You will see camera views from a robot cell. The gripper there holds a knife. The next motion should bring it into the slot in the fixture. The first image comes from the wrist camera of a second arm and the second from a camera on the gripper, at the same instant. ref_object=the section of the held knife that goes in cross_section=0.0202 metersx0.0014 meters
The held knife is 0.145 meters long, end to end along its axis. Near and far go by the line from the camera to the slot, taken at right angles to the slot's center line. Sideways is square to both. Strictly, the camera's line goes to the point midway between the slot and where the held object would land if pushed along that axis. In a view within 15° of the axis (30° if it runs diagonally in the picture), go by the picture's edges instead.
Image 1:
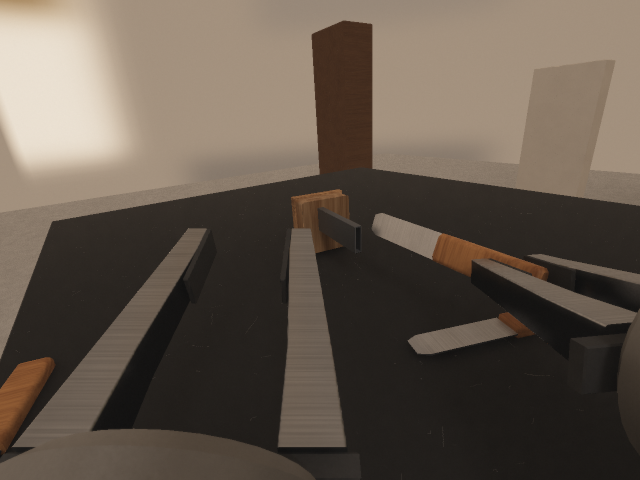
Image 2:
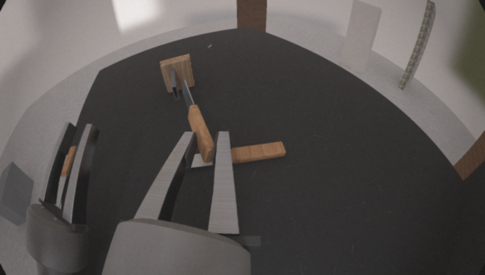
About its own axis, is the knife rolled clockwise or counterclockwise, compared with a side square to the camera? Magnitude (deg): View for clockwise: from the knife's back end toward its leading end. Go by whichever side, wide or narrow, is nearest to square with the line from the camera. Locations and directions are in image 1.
Counterclockwise, 8 degrees

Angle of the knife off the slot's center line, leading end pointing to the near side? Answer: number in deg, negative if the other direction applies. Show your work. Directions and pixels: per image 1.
If it were straight, the knife would be seen about 38° from end-on
It's seen about 42° from end-on
Its back end leans 42 - 38 = 4° to the far side, so its leading end points to the near side
Answer: 4

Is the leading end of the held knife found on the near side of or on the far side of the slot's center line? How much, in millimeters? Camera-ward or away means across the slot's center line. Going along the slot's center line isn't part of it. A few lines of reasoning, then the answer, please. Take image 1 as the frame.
Image 1: leading end at (373, 221), slot at (358, 239)
Image 2: leading end at (182, 83), slot at (175, 93)
Let g be the gap along the axis, d the offset away from image 1's camera, and s the offset downward in image 1
s ≈ -20.8 mm
In image 1 it looks 3.9 mm out along the axis: 0.6 g + 0.8 d + 0.05 s = 3.9
In image 2 it looks 12.4 mm across the axis (right is positive): 0.91 d - 0.42 s = 12.4
Solving: g = 2.9 mm, d = 4.0 mm
Answer: Far side, 4.0 mm

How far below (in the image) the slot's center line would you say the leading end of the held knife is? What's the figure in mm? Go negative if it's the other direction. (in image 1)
-20.8

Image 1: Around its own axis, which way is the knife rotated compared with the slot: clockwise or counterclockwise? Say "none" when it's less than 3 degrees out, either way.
Clockwise

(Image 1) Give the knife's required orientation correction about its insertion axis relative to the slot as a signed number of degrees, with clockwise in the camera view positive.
-20°

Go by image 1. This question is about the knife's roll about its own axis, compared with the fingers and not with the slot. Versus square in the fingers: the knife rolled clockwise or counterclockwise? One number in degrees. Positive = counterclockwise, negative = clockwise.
-20

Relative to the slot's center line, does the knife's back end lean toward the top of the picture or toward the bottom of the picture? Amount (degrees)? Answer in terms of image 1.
Up, 2 degrees
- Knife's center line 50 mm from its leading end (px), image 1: (413, 237)
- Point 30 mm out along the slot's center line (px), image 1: (377, 250)
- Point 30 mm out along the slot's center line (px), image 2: (176, 103)
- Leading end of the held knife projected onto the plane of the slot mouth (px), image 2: (182, 82)
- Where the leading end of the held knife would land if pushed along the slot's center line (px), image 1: (371, 221)
